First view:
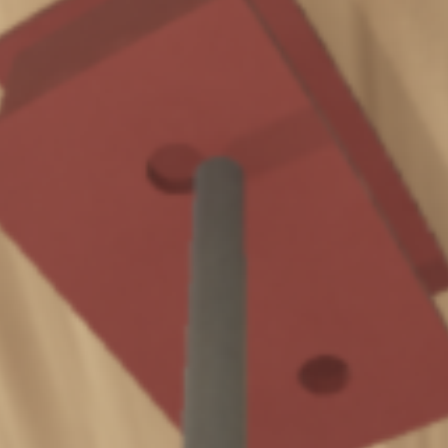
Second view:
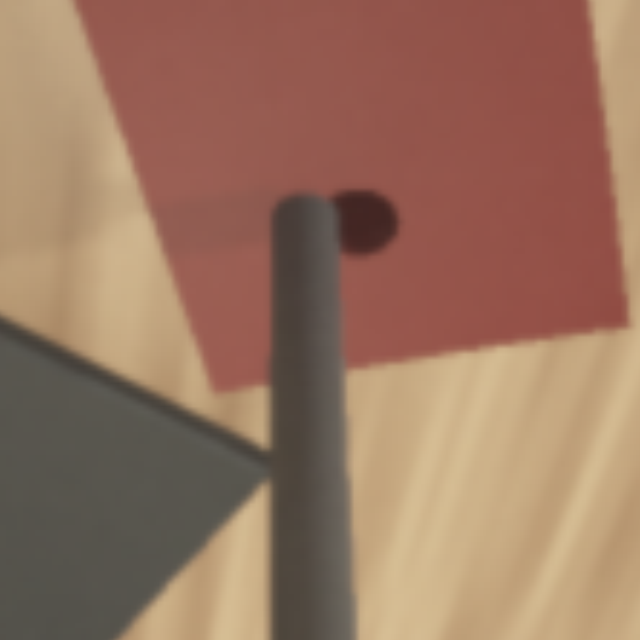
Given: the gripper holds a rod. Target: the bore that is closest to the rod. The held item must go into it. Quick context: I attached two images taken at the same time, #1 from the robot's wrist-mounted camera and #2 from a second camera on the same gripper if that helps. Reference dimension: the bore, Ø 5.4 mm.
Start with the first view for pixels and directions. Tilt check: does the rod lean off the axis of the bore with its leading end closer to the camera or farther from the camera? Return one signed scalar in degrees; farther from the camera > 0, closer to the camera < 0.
-1

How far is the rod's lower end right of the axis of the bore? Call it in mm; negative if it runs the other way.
3.7

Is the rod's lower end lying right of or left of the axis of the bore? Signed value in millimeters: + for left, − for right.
-3.7
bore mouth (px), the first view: (177, 169)
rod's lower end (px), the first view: (220, 177)
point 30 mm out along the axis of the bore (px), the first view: (165, 401)
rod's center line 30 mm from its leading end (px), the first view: (214, 418)
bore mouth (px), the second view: (358, 223)
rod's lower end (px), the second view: (304, 220)
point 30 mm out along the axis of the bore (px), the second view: (369, 541)
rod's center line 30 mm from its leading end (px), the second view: (311, 541)
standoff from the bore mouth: 1.4 mm
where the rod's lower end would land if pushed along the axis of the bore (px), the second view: (304, 209)
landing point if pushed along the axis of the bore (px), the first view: (220, 169)

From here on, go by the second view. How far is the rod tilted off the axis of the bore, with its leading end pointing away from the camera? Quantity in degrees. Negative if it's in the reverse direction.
0
